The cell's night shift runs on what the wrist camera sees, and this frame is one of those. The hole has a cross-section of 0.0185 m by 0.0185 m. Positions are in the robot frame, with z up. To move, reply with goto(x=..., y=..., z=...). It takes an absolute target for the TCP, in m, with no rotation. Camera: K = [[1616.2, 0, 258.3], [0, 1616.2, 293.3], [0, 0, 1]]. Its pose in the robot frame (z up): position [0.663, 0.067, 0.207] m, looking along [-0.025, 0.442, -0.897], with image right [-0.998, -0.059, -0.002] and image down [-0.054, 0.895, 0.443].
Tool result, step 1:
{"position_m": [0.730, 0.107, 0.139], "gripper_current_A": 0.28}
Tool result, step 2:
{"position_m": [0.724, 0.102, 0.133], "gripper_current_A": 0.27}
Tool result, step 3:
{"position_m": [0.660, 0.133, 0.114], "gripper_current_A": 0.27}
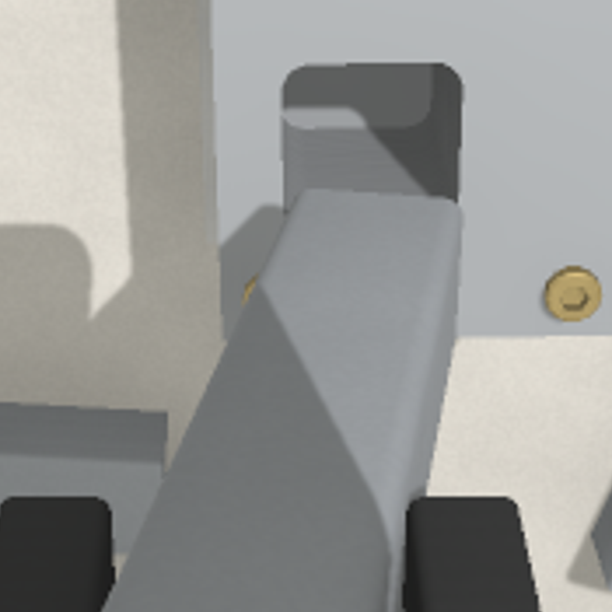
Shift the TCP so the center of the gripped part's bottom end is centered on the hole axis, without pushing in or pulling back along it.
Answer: goto(x=0.660, y=0.127, z=0.114)
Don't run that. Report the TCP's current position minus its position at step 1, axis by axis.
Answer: [-0.070, 0.026, -0.025]
